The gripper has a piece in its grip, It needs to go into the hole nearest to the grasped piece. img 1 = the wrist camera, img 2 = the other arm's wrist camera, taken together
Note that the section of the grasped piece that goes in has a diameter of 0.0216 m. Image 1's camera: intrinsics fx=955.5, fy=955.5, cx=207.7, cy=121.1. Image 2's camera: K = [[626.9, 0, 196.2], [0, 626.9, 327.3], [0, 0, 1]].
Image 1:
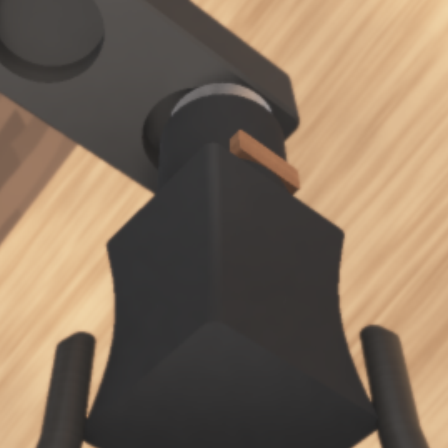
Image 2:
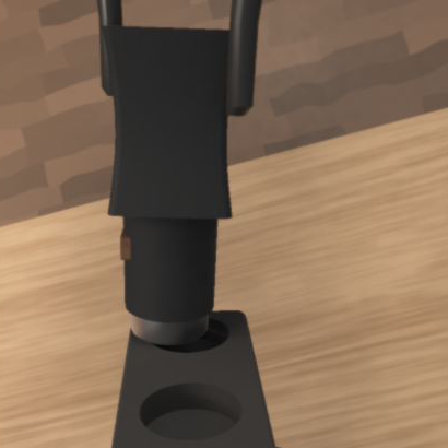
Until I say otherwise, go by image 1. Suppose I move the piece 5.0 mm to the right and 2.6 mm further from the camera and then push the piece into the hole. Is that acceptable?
Not yet. That move goes the wrong way. Swing the piece's back end 2.6 degrees nearer to the camera, pivoting on its leading end. Move the piece 5.0 mm to the left and 2.6 mm further from the camera. Then push it straight in.
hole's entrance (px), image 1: (197, 136)
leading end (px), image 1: (221, 126)
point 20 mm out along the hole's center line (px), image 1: (200, 192)
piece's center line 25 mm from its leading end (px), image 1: (223, 201)
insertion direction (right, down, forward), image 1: [-0.03, -0.50, 0.87]
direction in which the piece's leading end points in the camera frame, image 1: [0.00, -0.54, 0.84]
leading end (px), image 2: (169, 328)
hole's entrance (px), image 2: (188, 333)
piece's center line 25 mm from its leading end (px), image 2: (170, 242)
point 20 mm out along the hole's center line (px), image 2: (186, 265)
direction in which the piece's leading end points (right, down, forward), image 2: [-0.03, 0.90, 0.43]
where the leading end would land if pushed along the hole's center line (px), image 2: (169, 330)
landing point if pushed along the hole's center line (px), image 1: (221, 124)

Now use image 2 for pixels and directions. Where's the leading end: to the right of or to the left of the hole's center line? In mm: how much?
left, 5.3 mm

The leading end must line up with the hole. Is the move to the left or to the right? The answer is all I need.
right
